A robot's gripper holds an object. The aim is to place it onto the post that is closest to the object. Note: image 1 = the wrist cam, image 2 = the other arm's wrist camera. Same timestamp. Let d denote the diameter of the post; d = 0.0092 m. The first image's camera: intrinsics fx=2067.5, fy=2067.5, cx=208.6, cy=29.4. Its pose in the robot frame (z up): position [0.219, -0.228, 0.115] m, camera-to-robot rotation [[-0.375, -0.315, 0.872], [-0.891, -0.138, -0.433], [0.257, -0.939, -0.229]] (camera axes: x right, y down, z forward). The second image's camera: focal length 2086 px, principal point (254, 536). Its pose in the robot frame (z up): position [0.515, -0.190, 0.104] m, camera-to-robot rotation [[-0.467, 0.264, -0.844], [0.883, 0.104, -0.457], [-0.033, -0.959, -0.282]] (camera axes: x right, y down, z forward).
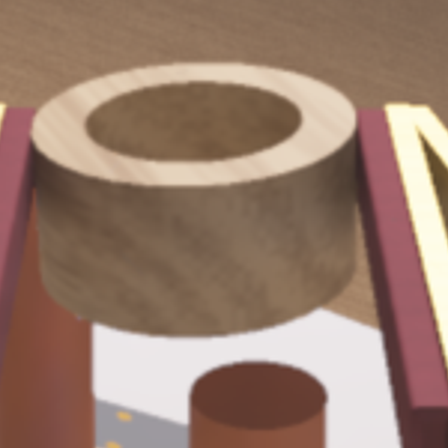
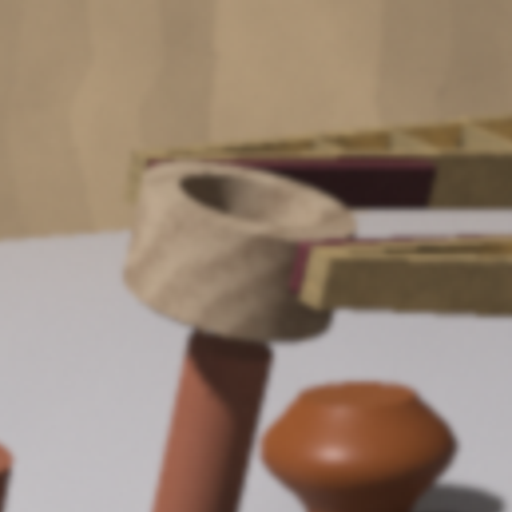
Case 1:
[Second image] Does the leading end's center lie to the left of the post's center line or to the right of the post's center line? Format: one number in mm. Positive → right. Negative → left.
-1.4
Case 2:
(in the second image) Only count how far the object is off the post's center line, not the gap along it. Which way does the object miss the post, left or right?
left
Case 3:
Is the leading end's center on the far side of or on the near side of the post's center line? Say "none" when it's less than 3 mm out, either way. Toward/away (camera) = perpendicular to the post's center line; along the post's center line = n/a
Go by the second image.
Near side
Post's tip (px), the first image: (258, 393)
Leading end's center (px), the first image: (199, 266)
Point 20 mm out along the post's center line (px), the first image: (262, 112)
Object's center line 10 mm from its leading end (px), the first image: (193, 128)
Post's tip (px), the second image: (231, 344)
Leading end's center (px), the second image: (226, 300)
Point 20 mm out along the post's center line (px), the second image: (272, 157)
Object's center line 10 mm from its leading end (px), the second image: (249, 205)
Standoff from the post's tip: 6.6 mm
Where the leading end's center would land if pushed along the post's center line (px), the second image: (213, 362)
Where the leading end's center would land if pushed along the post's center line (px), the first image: (198, 352)
